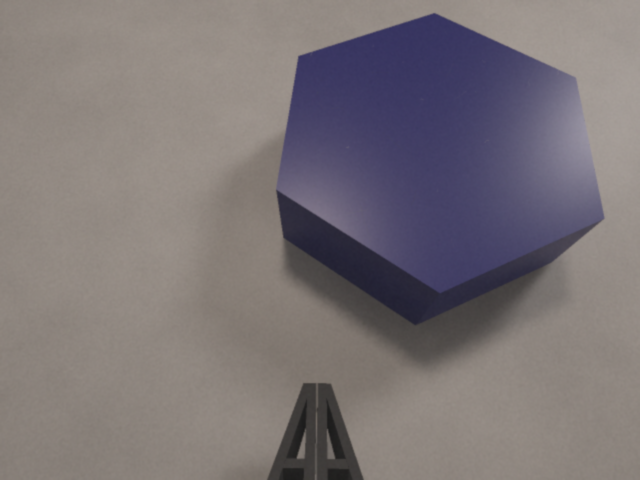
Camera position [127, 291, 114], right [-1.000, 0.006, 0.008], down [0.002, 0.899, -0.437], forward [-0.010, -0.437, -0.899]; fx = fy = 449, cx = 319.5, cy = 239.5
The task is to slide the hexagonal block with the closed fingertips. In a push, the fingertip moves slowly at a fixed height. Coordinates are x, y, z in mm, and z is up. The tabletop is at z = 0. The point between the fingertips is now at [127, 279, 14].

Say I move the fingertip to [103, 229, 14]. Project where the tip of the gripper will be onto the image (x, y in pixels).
[408, 196]

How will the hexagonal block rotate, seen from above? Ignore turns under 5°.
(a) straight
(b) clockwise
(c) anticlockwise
a

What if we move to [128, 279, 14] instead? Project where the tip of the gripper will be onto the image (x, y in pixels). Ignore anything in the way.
[312, 395]
